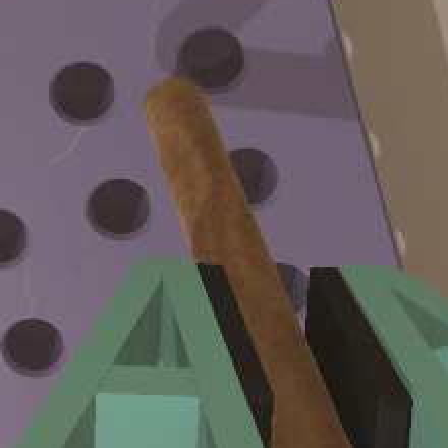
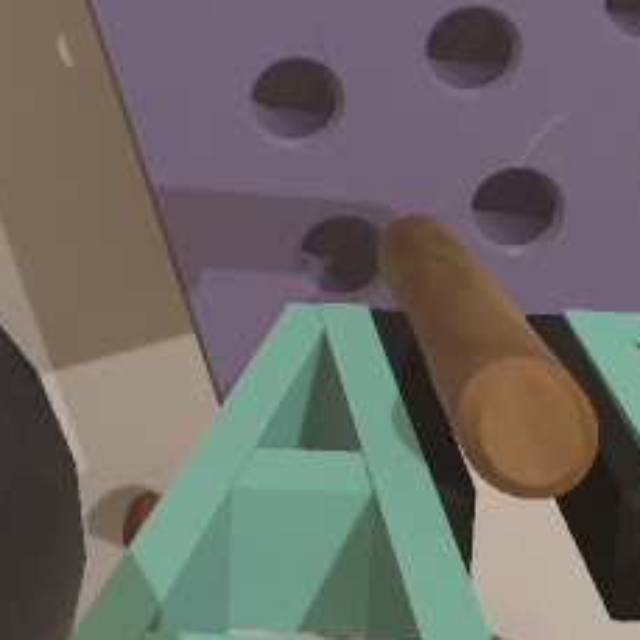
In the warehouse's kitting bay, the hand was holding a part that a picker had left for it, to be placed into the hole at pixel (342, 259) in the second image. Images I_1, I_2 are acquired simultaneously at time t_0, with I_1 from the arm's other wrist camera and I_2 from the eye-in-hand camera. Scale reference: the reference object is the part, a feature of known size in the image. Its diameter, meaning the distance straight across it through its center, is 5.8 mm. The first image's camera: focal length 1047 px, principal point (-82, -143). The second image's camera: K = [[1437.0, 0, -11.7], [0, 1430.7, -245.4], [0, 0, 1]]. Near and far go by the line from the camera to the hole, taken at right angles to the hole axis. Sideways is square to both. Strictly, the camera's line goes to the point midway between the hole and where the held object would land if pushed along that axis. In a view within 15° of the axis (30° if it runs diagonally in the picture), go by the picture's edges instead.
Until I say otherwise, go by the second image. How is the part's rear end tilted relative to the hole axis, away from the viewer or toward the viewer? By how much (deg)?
Toward, 22.0°

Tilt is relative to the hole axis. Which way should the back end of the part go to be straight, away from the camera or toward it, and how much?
Away from the camera, 22.0 degrees.

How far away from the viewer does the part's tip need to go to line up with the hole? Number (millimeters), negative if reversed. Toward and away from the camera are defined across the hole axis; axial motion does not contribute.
+0.2

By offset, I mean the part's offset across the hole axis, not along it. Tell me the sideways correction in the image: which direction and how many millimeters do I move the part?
Left, 5.1 mm
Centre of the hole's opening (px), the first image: (213, 59)
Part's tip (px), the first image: (169, 95)
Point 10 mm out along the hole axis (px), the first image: (233, 103)
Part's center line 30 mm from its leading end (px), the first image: (285, 399)
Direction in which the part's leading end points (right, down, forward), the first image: [-0.06, -0.51, 0.86]
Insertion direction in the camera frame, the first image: [0.10, -0.19, 0.98]
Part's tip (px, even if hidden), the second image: (419, 254)
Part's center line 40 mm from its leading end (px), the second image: (524, 423)
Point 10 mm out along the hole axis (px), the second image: (376, 340)
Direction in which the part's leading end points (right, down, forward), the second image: [0.18, 0.16, 0.97]
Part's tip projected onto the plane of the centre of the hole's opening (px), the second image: (406, 230)
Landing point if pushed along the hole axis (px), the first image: (165, 81)

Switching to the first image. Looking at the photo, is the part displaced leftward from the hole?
Yes

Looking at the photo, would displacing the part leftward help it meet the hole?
No

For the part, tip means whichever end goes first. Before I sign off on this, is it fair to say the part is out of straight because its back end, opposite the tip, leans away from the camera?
Yes
